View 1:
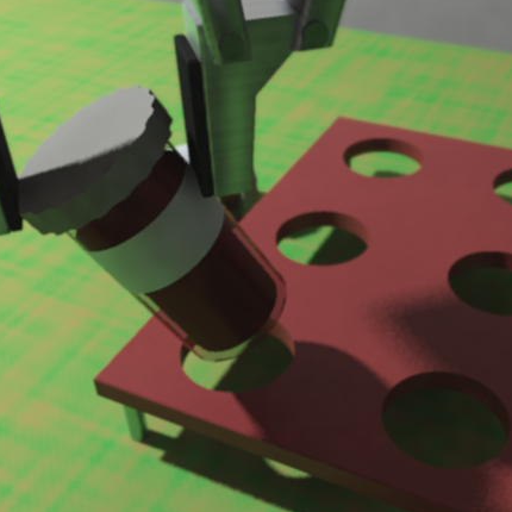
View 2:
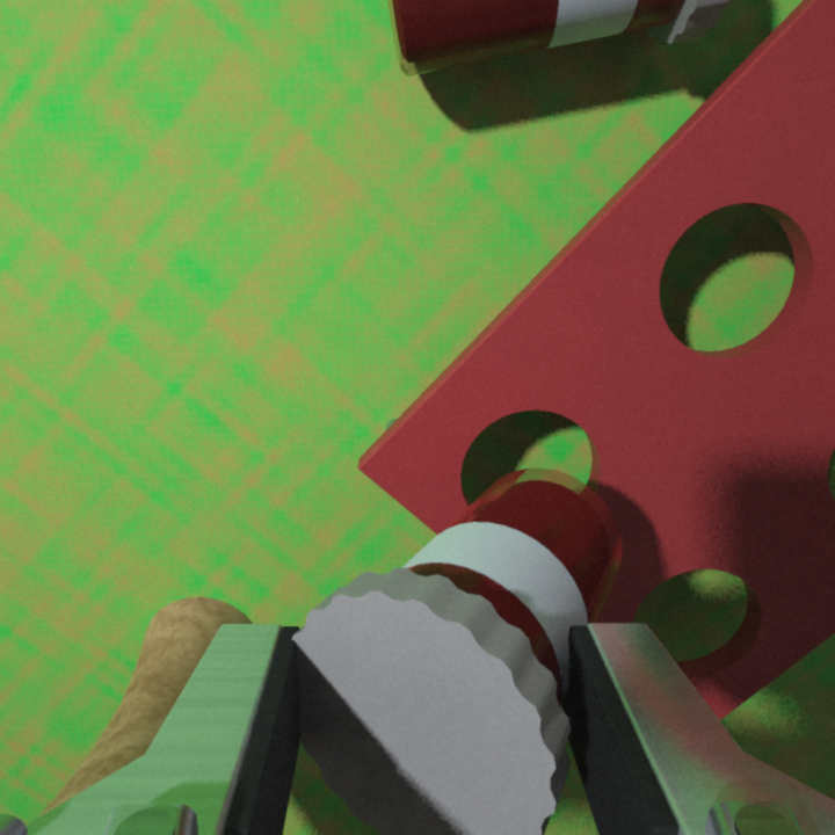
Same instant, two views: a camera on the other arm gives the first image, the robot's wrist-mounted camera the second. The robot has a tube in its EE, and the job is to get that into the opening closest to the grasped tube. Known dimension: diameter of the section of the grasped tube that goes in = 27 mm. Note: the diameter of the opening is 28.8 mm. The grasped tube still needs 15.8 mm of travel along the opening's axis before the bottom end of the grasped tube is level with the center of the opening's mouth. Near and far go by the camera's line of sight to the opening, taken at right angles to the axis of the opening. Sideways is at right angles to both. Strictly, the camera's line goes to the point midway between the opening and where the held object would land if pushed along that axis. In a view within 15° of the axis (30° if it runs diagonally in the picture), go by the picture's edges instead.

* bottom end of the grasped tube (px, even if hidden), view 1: (238, 314)
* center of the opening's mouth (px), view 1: (237, 350)
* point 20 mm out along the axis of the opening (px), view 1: (231, 288)
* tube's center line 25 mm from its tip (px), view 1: (174, 246)
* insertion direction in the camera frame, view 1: [0.02, 0.78, 0.62]
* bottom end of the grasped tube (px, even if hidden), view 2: (547, 536)
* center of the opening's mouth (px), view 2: (530, 476)
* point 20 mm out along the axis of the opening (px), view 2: (553, 523)
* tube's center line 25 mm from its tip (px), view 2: (498, 603)
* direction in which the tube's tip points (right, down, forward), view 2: [0.48, -0.22, 0.85]
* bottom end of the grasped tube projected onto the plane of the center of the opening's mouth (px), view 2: (530, 498)
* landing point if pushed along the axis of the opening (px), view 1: (243, 363)
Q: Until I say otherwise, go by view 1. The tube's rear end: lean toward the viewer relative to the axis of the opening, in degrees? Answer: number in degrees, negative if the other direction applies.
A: 3
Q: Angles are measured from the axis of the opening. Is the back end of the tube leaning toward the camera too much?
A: Yes
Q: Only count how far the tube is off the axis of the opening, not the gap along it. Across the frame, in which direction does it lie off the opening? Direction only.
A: right
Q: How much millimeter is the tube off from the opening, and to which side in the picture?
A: 1.1 mm to the right
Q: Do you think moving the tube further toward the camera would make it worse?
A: Yes
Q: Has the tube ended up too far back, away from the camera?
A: No
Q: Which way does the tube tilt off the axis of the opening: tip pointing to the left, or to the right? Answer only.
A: right
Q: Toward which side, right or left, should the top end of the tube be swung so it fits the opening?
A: right
